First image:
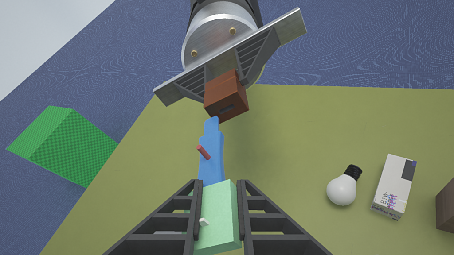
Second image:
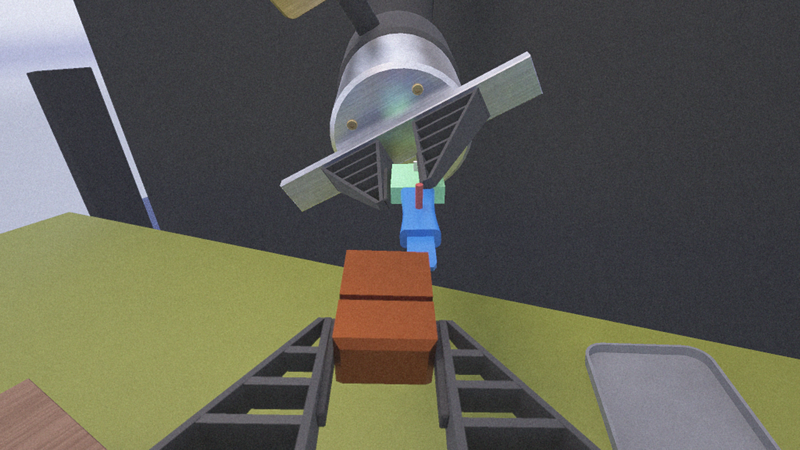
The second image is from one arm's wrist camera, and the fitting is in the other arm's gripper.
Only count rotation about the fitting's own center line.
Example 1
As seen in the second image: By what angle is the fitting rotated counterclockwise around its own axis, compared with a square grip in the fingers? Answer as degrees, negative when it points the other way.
-27

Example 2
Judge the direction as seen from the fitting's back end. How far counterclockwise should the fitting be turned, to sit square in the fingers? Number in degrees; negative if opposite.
-27
